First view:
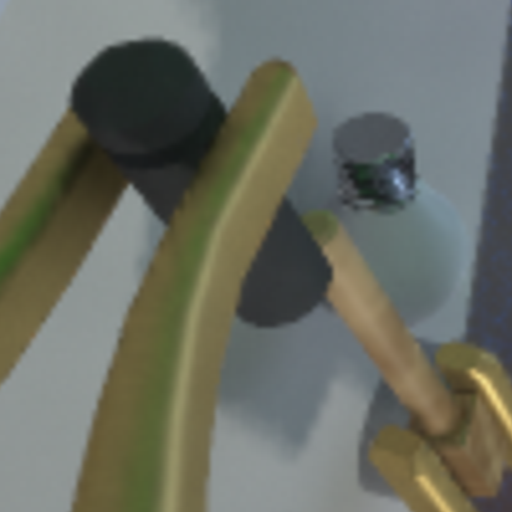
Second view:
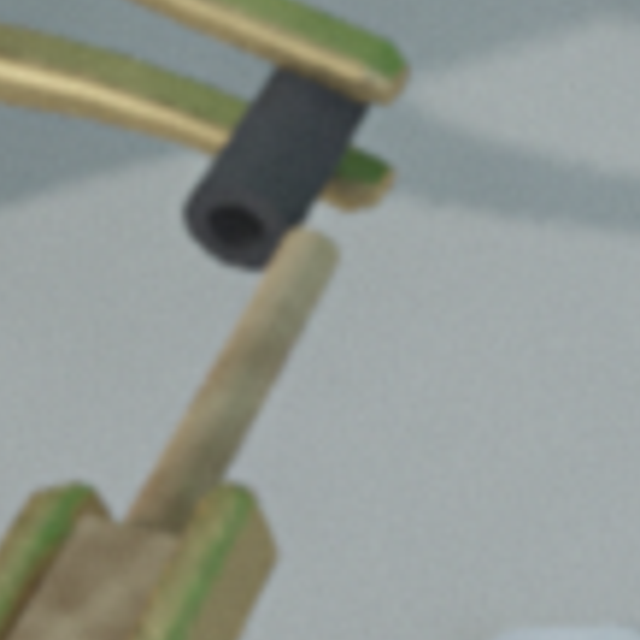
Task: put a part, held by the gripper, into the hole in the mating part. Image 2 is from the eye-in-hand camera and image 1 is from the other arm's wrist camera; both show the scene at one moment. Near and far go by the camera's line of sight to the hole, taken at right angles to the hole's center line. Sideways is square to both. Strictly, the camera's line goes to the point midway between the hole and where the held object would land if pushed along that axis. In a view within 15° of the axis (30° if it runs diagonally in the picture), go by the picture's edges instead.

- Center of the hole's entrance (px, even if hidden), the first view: [282, 285]
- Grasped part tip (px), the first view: [310, 226]
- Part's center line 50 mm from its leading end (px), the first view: [474, 468]
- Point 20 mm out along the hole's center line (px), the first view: [362, 394]
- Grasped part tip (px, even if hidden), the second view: [315, 246]
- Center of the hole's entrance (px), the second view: [236, 228]
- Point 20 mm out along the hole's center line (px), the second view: [142, 379]
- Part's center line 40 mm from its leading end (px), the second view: [125, 588]
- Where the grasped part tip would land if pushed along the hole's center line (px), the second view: [315, 245]
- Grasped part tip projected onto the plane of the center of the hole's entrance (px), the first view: [309, 225]

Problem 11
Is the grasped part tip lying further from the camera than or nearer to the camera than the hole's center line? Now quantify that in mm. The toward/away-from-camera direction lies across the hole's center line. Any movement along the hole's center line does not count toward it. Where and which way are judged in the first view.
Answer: Further, 4.2 mm

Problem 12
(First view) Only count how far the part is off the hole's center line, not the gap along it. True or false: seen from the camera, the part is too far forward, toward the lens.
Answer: False
